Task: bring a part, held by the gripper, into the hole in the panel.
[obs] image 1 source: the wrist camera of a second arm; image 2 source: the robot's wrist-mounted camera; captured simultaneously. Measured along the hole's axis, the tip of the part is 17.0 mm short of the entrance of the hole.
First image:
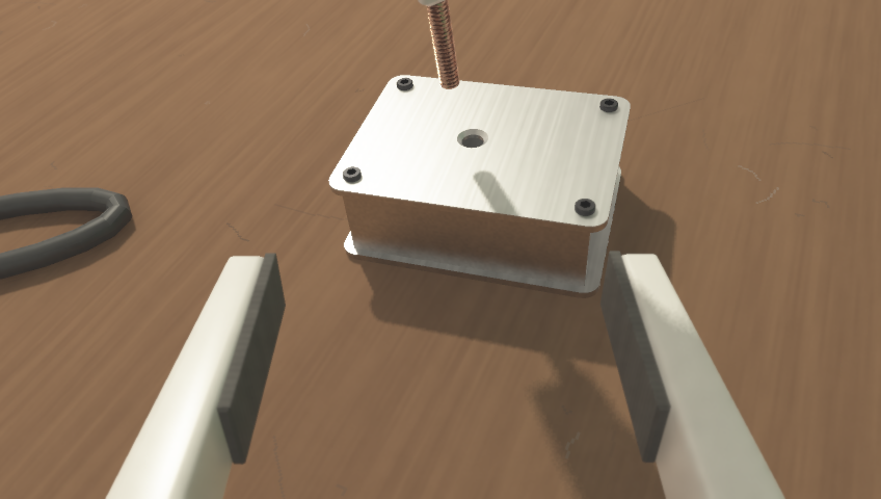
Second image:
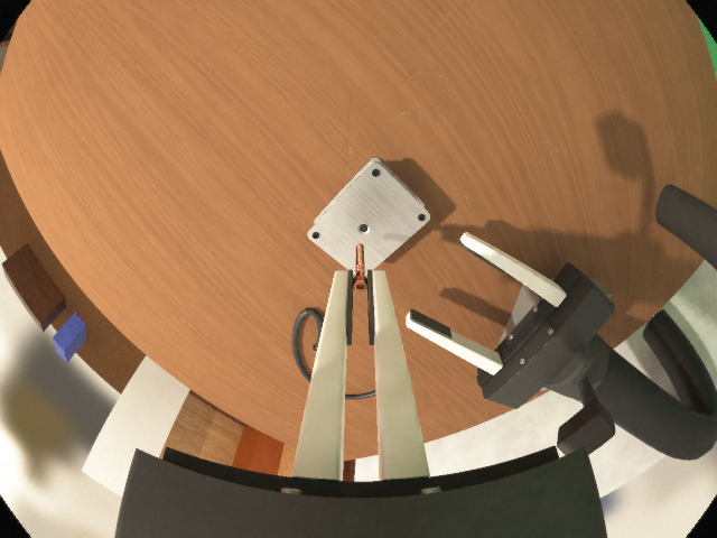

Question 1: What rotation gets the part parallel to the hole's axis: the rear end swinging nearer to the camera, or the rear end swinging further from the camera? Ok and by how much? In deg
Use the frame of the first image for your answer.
further, 5°
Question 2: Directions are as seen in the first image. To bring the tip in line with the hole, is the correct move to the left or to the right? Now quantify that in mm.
right, 5 mm
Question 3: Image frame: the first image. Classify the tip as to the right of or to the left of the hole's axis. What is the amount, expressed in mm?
left, 5 mm
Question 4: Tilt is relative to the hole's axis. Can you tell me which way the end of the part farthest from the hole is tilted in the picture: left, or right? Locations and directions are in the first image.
Left
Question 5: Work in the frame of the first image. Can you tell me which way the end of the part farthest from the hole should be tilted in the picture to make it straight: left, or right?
Right
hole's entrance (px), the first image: (472, 138)
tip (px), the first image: (450, 83)
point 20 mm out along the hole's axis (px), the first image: (469, 70)
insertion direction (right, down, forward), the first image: [0.07, 0.70, 0.71]
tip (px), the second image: (359, 246)
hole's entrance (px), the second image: (363, 228)
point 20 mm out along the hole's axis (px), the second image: (362, 242)
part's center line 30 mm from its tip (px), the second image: (360, 278)
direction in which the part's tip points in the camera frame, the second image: [0.00, -0.61, 0.79]
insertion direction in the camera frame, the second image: [0.05, -0.53, 0.85]
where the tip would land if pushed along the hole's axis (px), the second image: (361, 235)
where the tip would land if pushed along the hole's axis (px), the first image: (454, 140)
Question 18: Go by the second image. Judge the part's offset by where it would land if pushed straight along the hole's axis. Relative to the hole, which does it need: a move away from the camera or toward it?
toward
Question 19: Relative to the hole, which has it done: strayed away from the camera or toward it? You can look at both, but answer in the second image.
away
